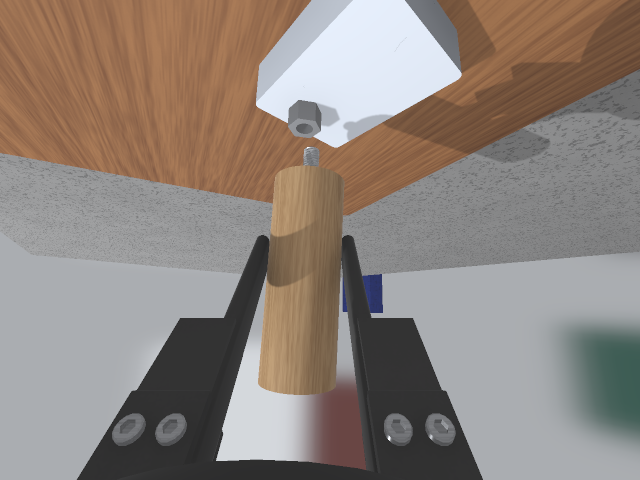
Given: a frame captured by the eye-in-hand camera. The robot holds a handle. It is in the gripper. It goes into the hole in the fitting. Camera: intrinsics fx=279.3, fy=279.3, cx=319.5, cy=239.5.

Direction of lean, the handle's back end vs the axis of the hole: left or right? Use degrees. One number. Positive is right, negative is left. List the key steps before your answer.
Tip at (311, 150)
50 mm back along its center line: (305, 248)
If it were straight, that would be at (308, 248)
The difference has a component of 2.7 px left
At about 2.18 px/mm, that's 2.7 / 2.18 = 1.2 mm
Its back end leans asin(1.2 / 50) = 1° that way, so its tip points right
=> -1
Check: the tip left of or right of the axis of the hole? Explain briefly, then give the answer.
Tip at (311, 150), hole at (304, 128)
Gap along the axis ≈ 10.4 mm
Pushed straight in, it lands at (312, 132)
Its miss has a component of 8.1 px right
Scale that way ≈ 1.99 px/mm
Offset = 8.1 / 1.99 = 4.1 mm
=> right
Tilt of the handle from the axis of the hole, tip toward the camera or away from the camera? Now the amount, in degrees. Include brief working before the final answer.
If it were straight, the handle would be seen about 59° from end-on
It's seen about 59° from end-on
Its back end leans 59 - 59 = 0°
=> 0°
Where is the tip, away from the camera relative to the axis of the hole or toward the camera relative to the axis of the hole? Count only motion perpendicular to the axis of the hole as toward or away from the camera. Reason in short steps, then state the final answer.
Tip at (311, 150), hole at (304, 128)
Gap along the axis ≈ 10.4 mm
Pushed straight in, it lands at (312, 132)
Its miss has a component of 2.8 px away from the camera
Scale that way ≈ 1.2 px/mm
Offset = 2.8 / 1.2 = 2.3 mm
=> away
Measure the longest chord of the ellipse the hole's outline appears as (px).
17 px
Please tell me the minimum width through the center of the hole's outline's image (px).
10 px
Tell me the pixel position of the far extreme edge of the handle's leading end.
(311, 154)
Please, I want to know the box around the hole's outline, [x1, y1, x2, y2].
[296, 123, 313, 133]
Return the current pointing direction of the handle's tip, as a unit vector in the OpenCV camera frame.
[0.05, -0.97, 0.23]
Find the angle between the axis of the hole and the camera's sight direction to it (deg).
55°
